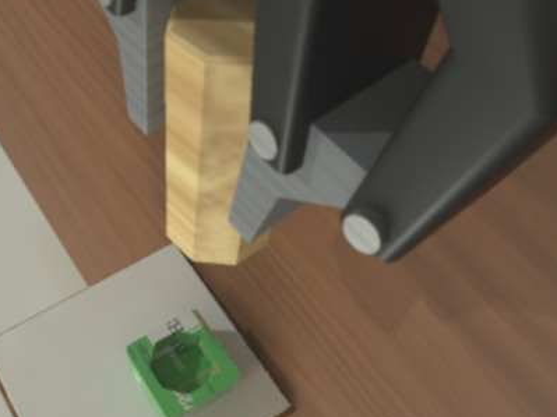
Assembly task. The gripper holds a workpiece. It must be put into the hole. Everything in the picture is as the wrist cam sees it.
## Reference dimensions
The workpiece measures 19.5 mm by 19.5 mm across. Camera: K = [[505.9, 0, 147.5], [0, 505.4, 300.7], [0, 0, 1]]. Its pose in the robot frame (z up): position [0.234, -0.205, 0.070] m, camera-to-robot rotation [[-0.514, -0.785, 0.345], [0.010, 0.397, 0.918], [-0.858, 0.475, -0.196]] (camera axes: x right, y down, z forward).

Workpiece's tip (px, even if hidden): (217, 226)
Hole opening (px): (182, 361)
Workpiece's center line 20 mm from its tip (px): (227, 146)
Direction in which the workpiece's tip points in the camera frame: [0.04, 0.55, 0.84]
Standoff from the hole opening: 88 mm
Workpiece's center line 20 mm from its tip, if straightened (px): (232, 161)
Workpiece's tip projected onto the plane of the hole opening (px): (189, 357)
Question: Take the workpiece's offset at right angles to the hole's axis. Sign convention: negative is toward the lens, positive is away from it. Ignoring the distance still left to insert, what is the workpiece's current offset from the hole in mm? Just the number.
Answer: 2
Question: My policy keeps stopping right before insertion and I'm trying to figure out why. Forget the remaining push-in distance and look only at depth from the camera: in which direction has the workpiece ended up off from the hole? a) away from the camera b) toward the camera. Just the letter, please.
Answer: a
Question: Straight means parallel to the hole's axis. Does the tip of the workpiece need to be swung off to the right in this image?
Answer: No.
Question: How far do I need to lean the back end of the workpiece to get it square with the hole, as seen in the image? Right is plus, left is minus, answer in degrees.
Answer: 4°
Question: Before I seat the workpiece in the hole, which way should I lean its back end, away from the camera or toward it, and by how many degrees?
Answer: Toward the camera, by 9 degrees.
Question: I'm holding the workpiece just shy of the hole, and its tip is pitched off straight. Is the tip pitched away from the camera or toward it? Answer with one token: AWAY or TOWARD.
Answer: TOWARD
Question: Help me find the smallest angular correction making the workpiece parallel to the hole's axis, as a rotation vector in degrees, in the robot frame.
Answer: [-4, 0, -9]
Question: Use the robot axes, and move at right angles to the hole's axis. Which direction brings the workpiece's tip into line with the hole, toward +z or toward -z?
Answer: +z
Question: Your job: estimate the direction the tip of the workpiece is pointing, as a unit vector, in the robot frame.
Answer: [-0.16, 0.98, 0.06]
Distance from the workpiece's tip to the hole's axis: 3 mm
